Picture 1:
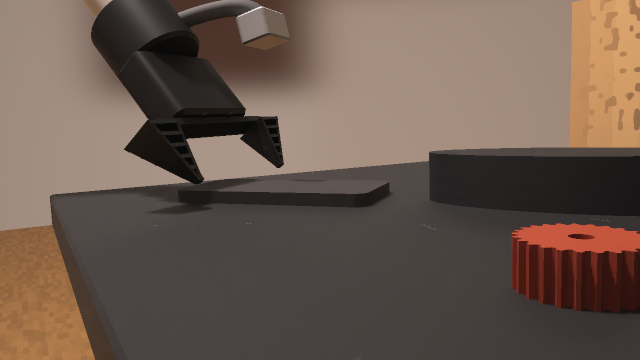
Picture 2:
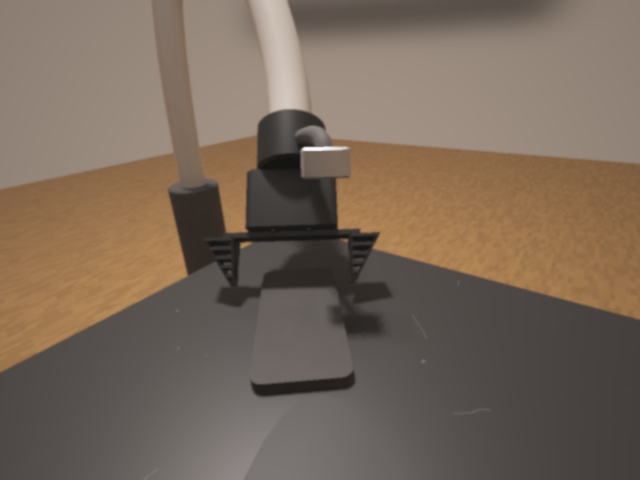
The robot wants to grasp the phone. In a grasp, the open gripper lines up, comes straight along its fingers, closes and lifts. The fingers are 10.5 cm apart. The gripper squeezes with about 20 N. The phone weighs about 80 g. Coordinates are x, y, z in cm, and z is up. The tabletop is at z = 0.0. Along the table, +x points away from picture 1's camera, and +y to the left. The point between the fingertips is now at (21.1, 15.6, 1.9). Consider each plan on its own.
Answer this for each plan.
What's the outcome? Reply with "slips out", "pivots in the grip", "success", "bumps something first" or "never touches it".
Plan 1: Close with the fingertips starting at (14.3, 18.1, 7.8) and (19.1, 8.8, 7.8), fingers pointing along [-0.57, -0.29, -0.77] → never touches it
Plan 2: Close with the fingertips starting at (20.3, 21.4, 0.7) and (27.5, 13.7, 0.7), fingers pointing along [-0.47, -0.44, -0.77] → slips out
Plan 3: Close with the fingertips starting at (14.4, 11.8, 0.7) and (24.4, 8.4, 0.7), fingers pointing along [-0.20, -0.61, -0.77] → success
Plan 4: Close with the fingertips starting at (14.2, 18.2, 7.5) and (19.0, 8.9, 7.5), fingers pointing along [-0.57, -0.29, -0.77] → never touches it
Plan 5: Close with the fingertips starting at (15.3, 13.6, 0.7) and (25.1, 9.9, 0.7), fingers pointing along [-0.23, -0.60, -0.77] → success
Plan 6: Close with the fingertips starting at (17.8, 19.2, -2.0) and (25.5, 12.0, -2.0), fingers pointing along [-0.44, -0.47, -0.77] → bumps something first
